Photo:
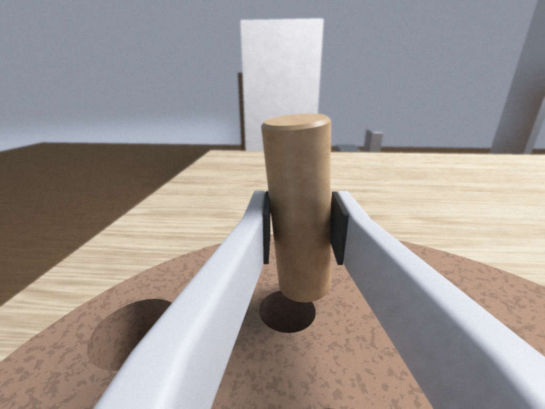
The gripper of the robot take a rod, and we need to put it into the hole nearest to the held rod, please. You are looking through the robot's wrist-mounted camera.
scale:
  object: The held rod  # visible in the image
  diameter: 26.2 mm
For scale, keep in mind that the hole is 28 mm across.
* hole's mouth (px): (287, 309)
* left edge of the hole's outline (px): (259, 307)
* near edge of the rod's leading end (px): (304, 302)
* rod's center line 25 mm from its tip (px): (302, 243)
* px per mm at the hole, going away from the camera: 1.5
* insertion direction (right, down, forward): [0.00, 0.92, 0.39]
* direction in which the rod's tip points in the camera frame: [0.10, 0.89, 0.45]
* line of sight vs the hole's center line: 46 deg
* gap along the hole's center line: 9.0 mm
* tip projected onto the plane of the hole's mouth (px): (303, 298)
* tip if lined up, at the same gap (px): (287, 295)
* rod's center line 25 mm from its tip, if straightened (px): (306, 242)
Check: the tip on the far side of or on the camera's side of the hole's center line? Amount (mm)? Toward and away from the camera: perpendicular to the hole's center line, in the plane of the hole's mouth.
8.9 mm to the far side
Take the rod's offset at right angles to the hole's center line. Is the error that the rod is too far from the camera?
Yes
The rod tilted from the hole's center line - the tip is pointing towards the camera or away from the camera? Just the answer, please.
away
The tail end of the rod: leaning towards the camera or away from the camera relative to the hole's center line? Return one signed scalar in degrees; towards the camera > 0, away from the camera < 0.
4
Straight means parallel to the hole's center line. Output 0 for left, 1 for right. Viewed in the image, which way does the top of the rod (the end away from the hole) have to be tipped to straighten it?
1
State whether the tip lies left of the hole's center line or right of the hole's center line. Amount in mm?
8.1 mm right
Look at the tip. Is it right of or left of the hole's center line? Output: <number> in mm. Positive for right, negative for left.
8.1
